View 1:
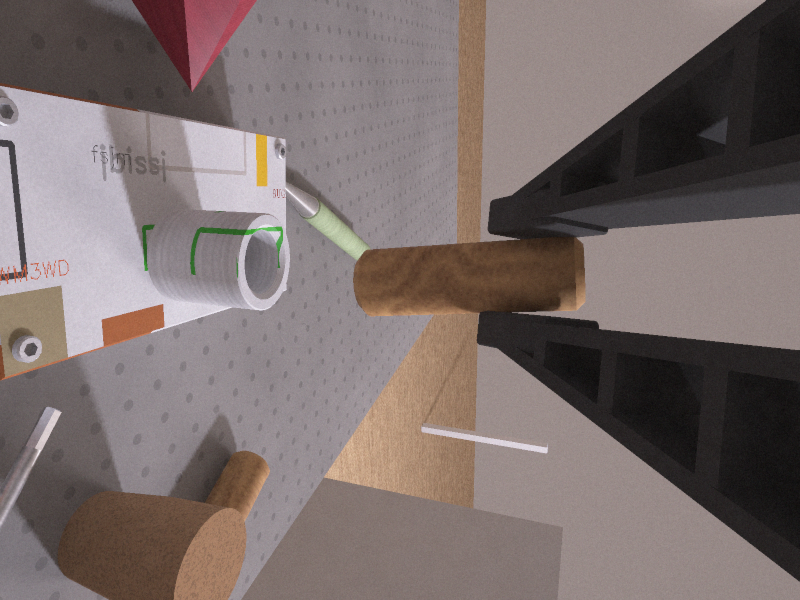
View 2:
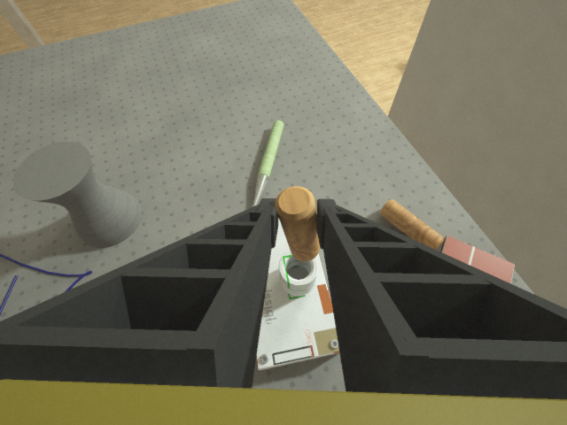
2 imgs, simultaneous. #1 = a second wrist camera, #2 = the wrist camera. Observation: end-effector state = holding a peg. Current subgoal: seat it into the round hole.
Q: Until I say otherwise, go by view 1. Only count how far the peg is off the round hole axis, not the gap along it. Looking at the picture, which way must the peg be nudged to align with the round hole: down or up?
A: Up
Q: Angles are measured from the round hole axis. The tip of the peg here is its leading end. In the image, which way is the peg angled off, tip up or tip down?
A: Tip down
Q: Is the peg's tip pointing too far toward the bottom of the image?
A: Yes
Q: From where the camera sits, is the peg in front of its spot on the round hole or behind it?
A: behind
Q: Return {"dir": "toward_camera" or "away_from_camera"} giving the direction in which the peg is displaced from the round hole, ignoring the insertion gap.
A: {"dir": "away_from_camera"}
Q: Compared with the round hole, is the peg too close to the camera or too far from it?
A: Too far
